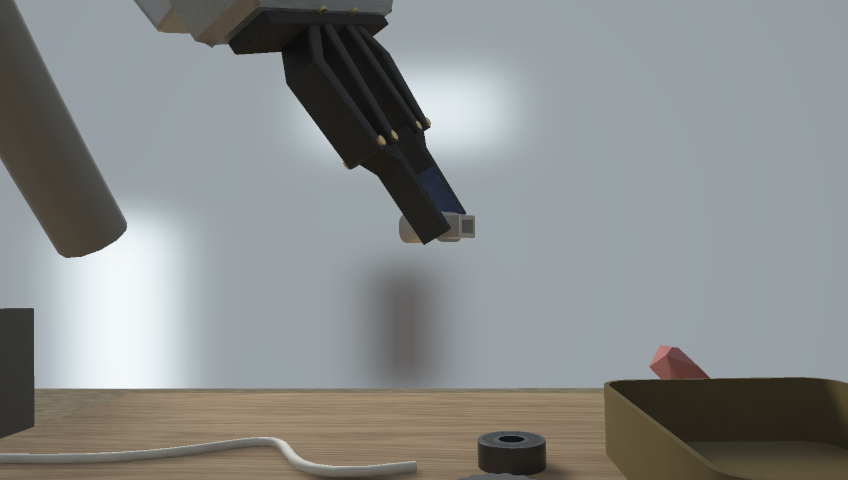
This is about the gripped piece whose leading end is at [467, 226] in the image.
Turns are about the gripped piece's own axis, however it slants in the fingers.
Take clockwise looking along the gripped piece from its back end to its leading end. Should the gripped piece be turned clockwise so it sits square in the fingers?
Yes
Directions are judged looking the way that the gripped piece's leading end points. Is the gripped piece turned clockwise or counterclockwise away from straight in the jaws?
Counterclockwise
